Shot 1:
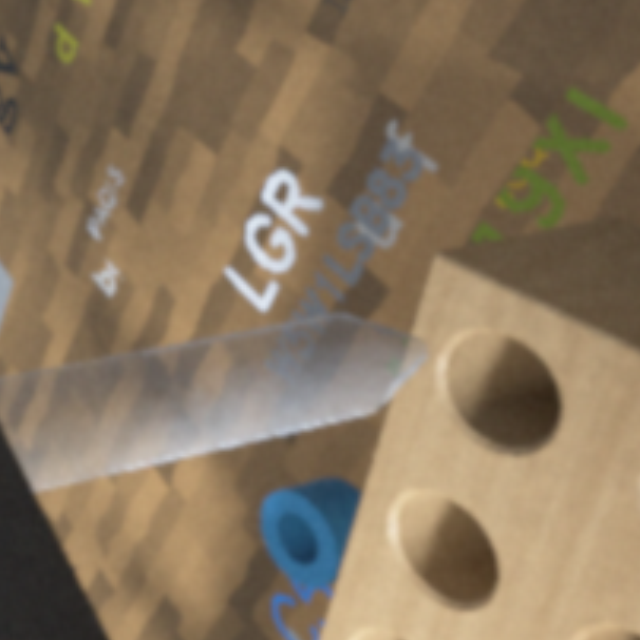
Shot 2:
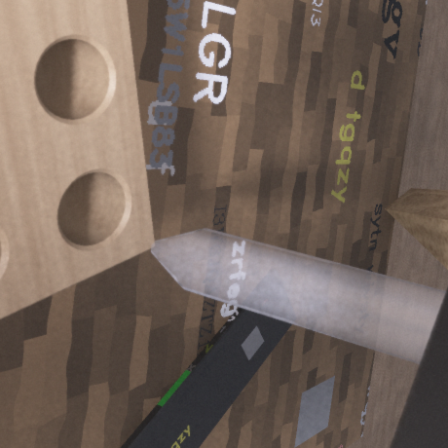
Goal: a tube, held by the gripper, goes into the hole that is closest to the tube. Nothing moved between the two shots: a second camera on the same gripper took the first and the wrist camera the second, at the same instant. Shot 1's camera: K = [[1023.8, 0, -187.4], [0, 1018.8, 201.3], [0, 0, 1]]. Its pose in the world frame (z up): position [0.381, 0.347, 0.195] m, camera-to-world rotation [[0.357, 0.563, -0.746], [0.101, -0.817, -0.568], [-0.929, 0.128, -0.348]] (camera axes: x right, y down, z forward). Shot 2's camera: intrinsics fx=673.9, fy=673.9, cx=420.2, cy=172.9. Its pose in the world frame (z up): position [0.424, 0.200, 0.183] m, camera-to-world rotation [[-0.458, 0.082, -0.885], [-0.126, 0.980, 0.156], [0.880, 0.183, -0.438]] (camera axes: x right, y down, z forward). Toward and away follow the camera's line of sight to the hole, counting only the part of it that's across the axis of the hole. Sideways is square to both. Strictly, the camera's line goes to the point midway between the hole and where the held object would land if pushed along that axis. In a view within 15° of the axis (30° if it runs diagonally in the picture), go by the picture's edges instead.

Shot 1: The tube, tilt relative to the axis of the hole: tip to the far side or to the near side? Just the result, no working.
Near side

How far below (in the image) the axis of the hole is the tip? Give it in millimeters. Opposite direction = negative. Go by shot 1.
-8.8

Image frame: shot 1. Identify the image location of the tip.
[417, 349]

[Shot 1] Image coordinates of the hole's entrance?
[495, 391]

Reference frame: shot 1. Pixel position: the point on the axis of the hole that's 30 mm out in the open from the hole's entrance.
[351, 430]

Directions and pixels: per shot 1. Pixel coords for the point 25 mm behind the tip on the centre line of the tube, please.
[285, 377]

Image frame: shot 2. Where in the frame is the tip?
[156, 247]

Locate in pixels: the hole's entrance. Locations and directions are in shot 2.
[96, 209]

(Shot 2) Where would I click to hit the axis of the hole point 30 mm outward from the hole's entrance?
[187, 238]

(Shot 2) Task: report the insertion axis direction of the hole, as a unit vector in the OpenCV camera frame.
[-0.88, -0.18, 0.44]

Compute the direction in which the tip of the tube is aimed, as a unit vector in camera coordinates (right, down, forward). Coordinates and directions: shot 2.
[-0.90, -0.17, 0.41]

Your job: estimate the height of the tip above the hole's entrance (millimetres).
14.4 mm

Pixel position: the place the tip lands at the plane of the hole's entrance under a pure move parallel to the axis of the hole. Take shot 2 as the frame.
[115, 234]

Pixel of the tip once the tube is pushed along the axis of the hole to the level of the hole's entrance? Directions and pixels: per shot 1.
[484, 332]
